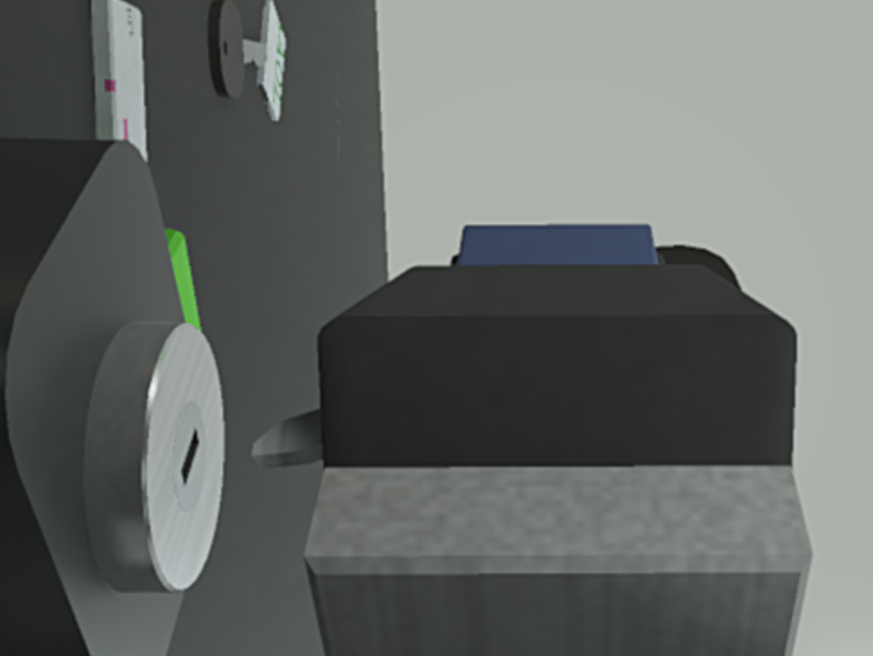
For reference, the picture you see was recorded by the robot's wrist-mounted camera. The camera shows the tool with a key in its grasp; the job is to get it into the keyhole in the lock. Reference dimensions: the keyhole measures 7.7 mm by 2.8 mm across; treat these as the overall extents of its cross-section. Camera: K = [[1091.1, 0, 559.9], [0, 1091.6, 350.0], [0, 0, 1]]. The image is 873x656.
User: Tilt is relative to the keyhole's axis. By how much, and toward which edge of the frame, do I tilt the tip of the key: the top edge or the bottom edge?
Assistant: 18° toward the top edge
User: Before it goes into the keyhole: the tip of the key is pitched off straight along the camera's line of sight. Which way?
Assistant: Away from the lens
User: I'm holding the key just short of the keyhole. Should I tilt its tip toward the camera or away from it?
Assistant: Toward the camera.
